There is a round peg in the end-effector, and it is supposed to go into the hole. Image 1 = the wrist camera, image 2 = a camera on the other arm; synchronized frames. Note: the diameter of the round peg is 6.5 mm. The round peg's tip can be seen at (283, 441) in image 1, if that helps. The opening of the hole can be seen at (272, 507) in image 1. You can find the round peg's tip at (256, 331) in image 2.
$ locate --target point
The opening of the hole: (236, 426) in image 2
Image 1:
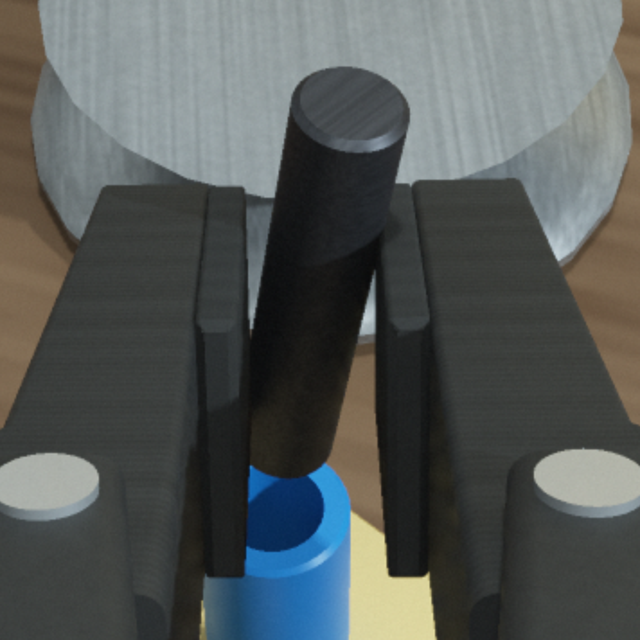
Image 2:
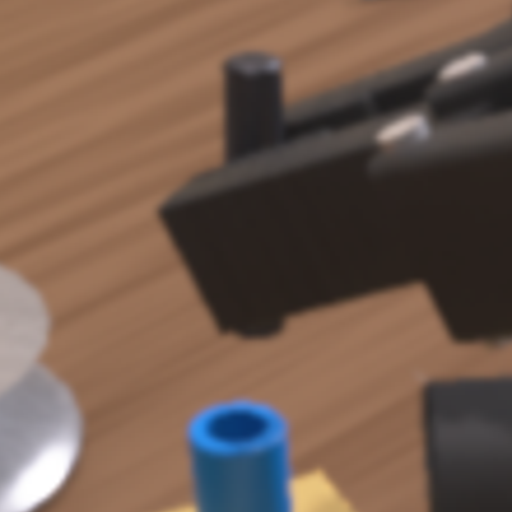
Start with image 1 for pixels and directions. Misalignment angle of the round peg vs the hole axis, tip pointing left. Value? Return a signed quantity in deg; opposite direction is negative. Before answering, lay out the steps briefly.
Tip at (283, 441)
30 mm back along its center line: (347, 125)
If it were straight, that would be at (271, 121)
The difference has a component of 75.5 px right
At about 18.31 px/mm, that's 75.5 / 18.31 = 4.1 mm
Its upper end leans asin(4.1 / 30) = 8° that way, so its tip points left
So: 8
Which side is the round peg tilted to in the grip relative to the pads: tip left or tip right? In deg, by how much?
Left, 8°
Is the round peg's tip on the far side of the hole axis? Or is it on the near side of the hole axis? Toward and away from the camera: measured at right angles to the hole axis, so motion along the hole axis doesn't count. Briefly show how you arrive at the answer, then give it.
Image 1: tip at (283, 441), hole at (272, 507)
Image 2: tip at (256, 331), hole at (236, 426)
Let g be the gap along the axis, d the offset away from image 1's camera, and s the offset to the right in image 1
s ≈ 0.9 mm
In image 1 it looks 4.3 mm out along the axis: 0.55 g + 0.83 d = 4.3
In image 2 it looks 10.4 mm out along the axis: 0.86 g + 0.23 d + 0.45 s = 10.4
Solving: g = 12.4 mm, d = -3.1 mm
So: Near side
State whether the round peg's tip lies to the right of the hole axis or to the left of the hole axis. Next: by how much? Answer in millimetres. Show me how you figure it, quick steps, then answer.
Tip at (283, 441), hole at (272, 507)
Gap along the axis ≈ 12.5 mm
Pushed straight in, it lands at (286, 543)
Its miss has a component of 13.0 px right
Scale that way ≈ 14.01 px/mm
Offset = 13.0 / 14.01 = 0.9 mm
So: Right, 0.9 mm
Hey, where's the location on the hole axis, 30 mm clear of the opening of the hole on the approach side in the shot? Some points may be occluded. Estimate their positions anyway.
(259, 230)
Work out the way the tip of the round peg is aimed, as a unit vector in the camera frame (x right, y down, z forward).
[-0.08, 0.66, 0.75]
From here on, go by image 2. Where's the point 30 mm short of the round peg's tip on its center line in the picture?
(252, 74)
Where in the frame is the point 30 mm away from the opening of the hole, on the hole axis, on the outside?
(213, 190)
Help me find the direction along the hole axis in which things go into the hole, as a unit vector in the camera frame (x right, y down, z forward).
[0.12, 0.91, 0.41]
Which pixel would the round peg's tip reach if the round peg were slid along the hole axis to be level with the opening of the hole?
(264, 426)
